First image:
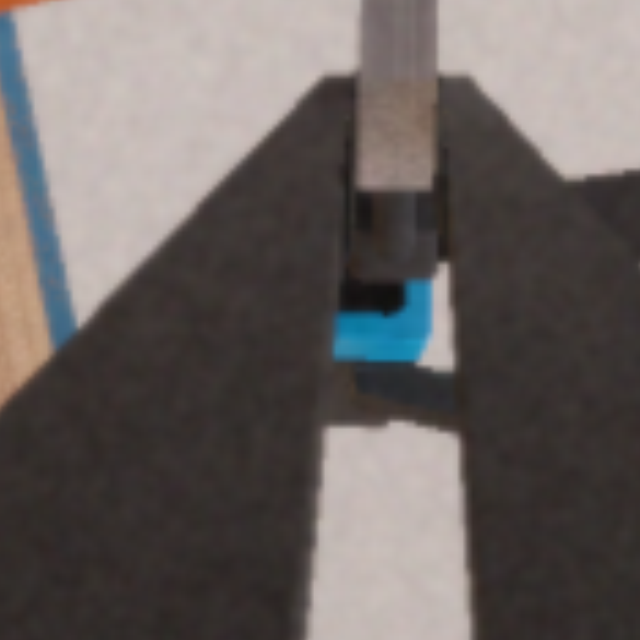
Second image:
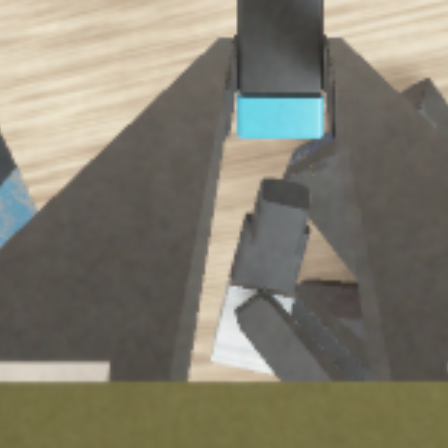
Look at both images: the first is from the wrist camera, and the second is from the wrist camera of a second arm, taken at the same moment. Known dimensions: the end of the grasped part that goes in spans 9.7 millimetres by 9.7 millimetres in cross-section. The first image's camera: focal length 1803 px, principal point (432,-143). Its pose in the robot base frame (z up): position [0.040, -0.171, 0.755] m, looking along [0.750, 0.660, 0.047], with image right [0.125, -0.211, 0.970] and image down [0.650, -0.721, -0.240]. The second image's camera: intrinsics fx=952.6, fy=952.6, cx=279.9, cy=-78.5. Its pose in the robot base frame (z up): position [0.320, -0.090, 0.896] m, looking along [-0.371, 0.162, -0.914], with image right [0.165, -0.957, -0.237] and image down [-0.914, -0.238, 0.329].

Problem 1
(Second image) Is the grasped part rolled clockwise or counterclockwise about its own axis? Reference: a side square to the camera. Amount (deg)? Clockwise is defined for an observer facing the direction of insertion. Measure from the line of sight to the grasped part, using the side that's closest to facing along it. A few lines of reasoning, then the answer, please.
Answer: Across its tip, its midline runs from (261,187) to (309,198)
Square to the camera, that would run from (262,185) to (309,199)
So it's rolled about 8° clockwise
Final answer: 8° clockwise

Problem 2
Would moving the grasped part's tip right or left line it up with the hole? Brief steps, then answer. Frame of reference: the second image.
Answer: Tip at (285,192), hole at (280,124)
Gap along the axis ≈ 12.4 mm
Pushed straight in, it lands at (285,128)
Its miss has a component of 5.5 px right
Scale that way ≈ 5.38 px/mm
Offset = 5.5 / 5.38 = 1.0 mm
Final answer: left

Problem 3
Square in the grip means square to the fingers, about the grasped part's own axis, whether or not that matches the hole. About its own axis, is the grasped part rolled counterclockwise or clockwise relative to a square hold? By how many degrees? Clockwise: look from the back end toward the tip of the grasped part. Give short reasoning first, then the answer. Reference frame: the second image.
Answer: Across its tip, its midline runs from (261,187) to (309,198)
Square in the fingers, that would run from (261,187) to (309,198)
So it's rolled about 0°
Final answer: 0°

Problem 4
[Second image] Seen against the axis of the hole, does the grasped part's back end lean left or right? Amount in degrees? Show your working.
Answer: Tip at (285,192)
30 mm back along its center line: (249,329)
If it were straight, that would be at (285,344)
The difference has a component of 36.6 px left
At about 5.21 px/mm, that's 36.6 / 5.21 = 7.0 mm
Its back end leans asin(7.0 / 30) = 13° that way, so its tip points right
Final answer: 13° left

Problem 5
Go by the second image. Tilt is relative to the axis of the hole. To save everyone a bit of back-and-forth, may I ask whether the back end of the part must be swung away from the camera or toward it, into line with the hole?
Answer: Toward

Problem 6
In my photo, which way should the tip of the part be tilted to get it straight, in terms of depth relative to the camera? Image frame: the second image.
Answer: Away from the camera
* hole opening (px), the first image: (363,271)
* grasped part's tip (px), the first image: (394,243)
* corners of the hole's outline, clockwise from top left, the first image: (321,226), (408,230), (407,317), (317,312)
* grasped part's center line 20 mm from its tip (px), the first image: (396,130)
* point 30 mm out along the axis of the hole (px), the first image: (397,172)
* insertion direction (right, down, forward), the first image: [-0.14, 0.51, 0.85]
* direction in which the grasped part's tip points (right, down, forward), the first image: [-0.02, 0.70, 0.71]
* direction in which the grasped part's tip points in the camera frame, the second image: [0.23, -0.95, -0.23]
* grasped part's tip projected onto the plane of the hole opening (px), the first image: (381,281)
